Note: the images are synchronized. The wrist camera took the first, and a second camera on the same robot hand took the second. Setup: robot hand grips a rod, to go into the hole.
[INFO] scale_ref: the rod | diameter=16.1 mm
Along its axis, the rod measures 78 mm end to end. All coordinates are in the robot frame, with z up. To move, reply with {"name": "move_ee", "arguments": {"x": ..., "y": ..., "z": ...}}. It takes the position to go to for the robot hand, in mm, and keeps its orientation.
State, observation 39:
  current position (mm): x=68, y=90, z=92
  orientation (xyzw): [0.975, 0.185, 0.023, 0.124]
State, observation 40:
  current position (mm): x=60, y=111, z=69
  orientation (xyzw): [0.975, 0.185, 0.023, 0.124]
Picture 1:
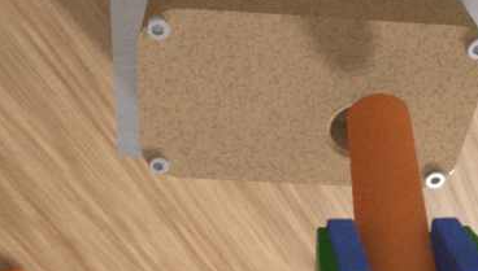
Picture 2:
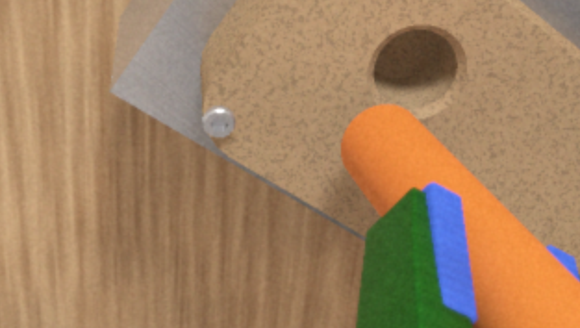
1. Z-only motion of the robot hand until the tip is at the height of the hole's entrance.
{"name": "move_ee", "arguments": {"x": 60, "y": 111, "z": 61}}
